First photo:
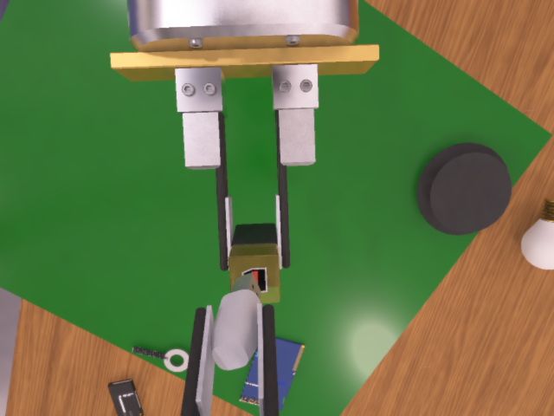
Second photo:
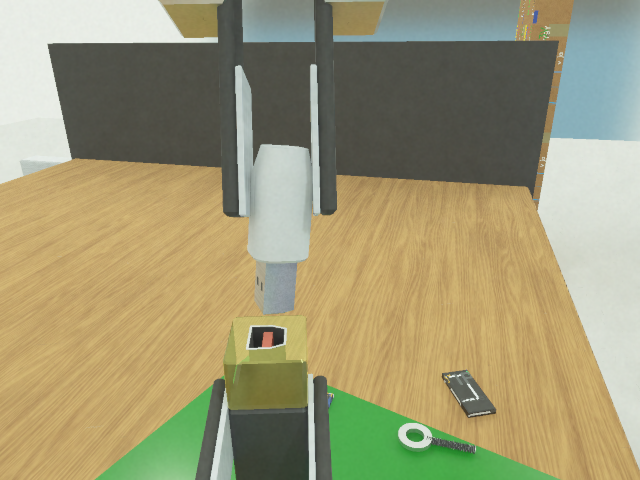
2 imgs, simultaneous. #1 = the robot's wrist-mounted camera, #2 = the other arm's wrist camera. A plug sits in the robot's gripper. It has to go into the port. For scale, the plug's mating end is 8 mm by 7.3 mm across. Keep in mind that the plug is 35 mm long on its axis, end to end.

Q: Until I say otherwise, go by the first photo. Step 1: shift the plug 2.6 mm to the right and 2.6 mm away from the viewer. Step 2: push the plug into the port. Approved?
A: No. Swing the plug's back end 5° to the right and 9° toward the viewer, pivoting on its leading end. Twist it 19° clockwise, as seen from its back end. Then make that move, and guide it straight in.

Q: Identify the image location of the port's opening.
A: (254, 280)

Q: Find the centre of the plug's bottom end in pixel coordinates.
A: (247, 284)

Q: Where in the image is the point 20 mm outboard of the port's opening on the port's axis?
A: (253, 305)

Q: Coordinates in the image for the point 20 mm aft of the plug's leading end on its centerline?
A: (238, 320)

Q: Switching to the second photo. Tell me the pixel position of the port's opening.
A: (267, 336)

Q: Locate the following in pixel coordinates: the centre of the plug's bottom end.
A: (274, 307)

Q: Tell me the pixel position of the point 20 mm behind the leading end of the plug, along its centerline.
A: (279, 219)

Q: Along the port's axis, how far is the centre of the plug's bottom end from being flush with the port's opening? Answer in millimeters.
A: 9.8 mm

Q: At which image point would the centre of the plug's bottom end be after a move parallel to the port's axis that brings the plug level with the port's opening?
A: (276, 343)

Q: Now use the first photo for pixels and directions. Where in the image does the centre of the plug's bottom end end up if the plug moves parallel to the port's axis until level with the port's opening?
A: (248, 273)
